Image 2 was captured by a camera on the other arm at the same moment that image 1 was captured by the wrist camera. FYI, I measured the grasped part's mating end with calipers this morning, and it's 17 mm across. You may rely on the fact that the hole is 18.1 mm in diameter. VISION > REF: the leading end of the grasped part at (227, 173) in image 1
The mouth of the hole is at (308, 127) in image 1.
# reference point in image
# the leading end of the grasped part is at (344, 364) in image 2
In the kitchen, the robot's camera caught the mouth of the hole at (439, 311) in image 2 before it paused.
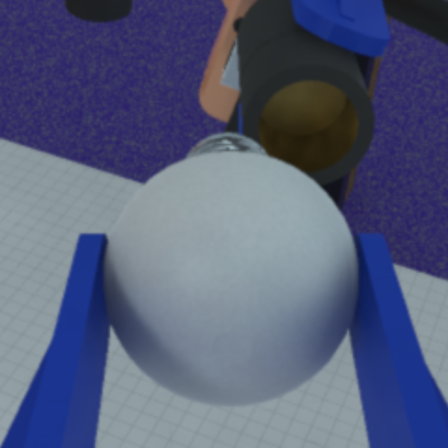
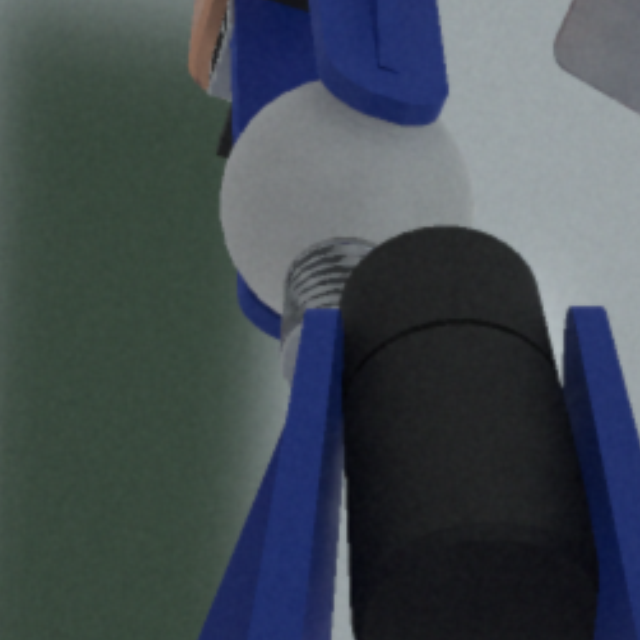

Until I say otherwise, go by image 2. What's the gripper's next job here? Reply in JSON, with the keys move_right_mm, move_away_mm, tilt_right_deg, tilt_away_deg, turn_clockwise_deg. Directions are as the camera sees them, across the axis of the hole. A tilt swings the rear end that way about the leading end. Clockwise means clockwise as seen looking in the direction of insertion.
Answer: {"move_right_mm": 12.3, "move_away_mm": -10.7, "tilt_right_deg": -2, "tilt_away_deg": -1, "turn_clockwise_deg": 0}
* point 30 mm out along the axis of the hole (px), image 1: (323, 204)
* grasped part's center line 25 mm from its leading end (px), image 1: (229, 236)
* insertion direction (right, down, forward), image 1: [0.02, -0.53, 0.85]
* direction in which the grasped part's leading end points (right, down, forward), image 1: [0.02, -0.49, 0.87]
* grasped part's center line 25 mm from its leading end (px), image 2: (347, 258)
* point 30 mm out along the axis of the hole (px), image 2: (422, 182)
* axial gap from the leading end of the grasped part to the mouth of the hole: 5 mm
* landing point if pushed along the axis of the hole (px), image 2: (345, 389)
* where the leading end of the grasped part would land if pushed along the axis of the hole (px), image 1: (227, 162)

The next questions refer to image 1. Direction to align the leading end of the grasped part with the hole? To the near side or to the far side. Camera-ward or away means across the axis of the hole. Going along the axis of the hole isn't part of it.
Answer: near side
